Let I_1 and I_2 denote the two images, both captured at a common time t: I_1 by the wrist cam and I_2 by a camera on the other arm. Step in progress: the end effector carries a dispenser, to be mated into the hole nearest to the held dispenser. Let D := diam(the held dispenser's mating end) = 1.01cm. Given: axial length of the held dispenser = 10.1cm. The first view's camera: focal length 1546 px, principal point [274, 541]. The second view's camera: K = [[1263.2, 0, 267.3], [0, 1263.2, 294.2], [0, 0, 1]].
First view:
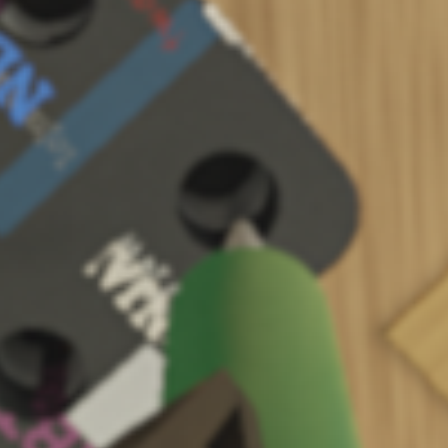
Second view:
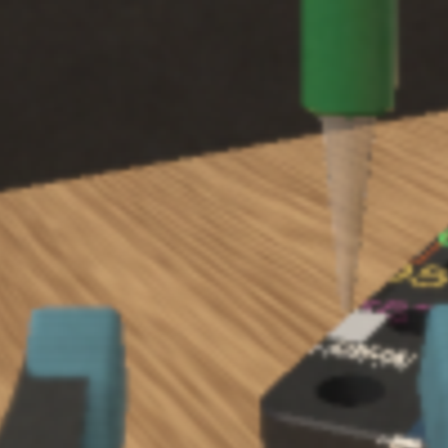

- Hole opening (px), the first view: [228, 202]
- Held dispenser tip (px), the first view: [242, 229]
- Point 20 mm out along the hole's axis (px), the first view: [240, 235]
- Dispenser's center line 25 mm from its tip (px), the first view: [246, 287]
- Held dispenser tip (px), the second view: [346, 310]
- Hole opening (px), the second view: [350, 390]
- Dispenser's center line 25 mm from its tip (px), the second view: [347, 180]
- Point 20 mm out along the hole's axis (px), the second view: [347, 294]
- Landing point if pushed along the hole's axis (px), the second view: [348, 390]
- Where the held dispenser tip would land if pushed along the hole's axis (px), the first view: [232, 202]

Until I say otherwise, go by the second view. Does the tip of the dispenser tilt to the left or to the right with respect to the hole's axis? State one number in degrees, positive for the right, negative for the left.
-2

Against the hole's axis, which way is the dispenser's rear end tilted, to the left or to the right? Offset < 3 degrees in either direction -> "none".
none

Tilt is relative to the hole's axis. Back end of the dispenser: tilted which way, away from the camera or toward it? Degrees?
Away from the camera, 3°

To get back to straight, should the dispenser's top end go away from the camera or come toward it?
Toward
